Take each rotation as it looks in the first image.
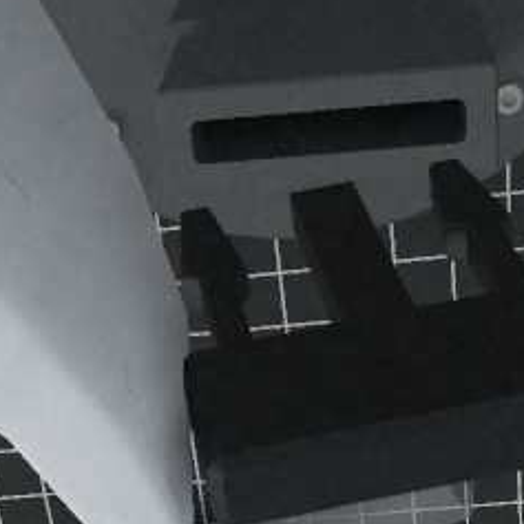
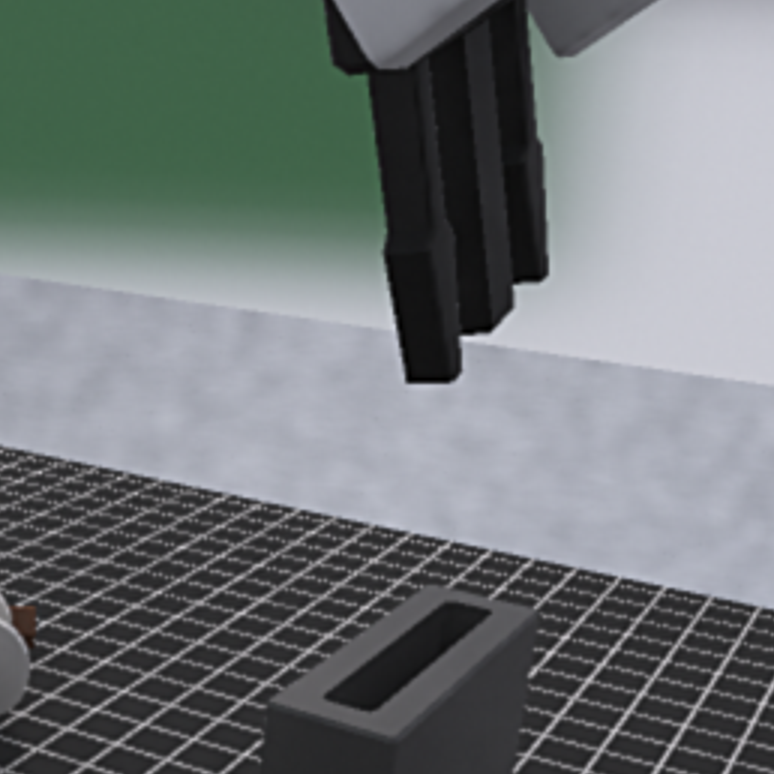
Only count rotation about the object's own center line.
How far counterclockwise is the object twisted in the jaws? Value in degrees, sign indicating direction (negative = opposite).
-1

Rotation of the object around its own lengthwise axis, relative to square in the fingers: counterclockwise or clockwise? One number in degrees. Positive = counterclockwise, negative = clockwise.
-1
